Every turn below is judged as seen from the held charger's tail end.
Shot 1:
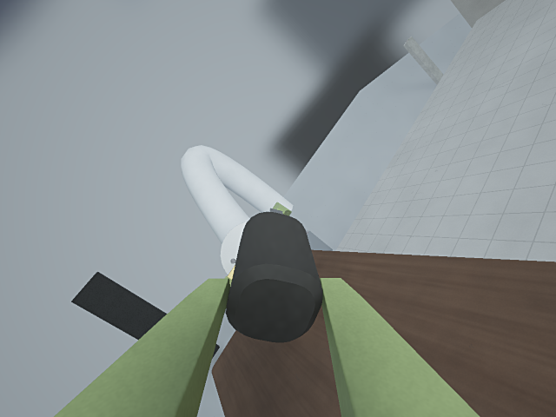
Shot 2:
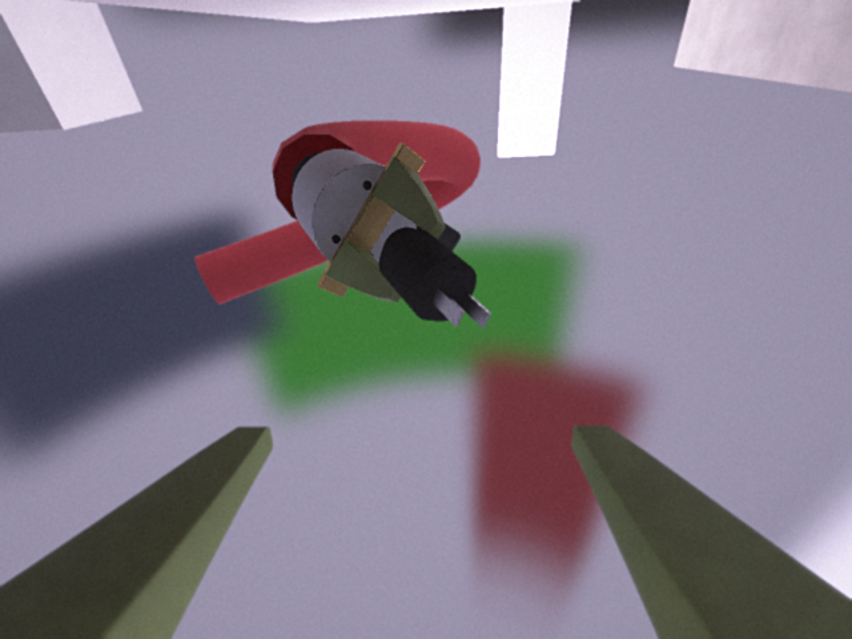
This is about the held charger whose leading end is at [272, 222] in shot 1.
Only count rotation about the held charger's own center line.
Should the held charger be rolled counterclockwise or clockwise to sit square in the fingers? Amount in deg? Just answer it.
counterclockwise, 17°
